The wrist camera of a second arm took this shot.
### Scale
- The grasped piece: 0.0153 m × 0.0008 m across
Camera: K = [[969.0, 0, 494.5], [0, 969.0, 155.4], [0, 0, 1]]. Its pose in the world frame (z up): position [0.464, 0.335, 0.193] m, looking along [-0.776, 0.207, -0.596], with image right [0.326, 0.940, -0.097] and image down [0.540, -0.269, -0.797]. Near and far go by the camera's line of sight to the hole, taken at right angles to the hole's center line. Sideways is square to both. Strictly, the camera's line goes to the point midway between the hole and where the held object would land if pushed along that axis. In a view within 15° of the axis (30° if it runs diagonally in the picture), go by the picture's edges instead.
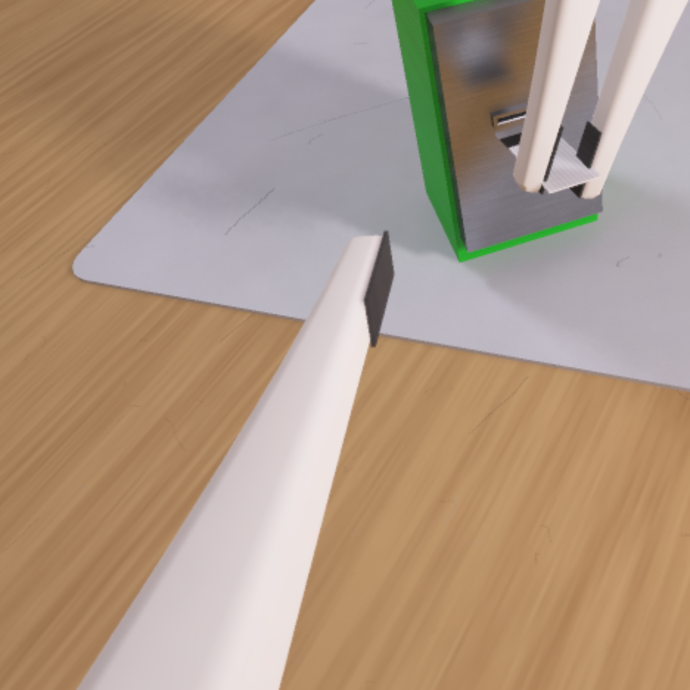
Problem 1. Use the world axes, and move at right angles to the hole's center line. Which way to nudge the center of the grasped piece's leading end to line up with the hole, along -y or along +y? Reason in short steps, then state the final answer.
Move right ≈ 3.0 mm, along [0.00, 0.92, 0.39]
Move farther from the camera ≈ 5.6 mm, along [0.00, 0.39, -0.92]
y: 3.0 × 0.92 + 5.6 × 0.39 = 4.9 mm
Final answer: +y

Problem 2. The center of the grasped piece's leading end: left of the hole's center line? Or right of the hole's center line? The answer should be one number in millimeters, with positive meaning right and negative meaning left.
-3.0

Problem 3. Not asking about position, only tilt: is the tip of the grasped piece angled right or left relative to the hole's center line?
left

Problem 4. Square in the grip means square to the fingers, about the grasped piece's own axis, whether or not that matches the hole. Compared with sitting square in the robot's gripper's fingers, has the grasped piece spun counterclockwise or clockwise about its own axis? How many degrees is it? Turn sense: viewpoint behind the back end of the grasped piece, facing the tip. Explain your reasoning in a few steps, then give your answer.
Across its tip, its midline runs from (495,134) to (542,120)
Square in the fingers, that would run from (496,124) to (541,129)
So it's rolled about 24° counterclockwise
Final answer: 24 degrees counterclockwise

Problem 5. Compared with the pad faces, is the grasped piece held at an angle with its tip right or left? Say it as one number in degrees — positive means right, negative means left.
-2

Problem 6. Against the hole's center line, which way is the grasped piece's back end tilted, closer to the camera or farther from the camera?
closer

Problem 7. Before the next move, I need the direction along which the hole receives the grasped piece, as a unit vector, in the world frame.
[-1.00, 0.00, 0.00]

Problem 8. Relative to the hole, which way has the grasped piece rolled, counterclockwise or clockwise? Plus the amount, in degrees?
2 degrees clockwise

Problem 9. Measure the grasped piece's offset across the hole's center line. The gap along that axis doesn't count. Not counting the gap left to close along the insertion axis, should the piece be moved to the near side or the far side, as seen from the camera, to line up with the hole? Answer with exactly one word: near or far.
far

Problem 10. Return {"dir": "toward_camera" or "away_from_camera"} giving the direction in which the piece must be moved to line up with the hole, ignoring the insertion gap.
{"dir": "away_from_camera"}
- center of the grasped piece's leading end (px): (519,127)
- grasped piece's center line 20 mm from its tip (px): (548,156)
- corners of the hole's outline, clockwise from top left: (498,119), (547,105), (547,109), (498,123)
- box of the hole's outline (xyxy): [498, 105, 547, 123]
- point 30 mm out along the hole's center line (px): (559,168)
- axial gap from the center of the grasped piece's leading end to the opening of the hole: 11.1 mm
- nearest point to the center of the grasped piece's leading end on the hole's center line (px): (535,133)
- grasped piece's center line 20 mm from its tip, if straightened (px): (544,164)
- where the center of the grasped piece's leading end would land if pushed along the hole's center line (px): (506,108)
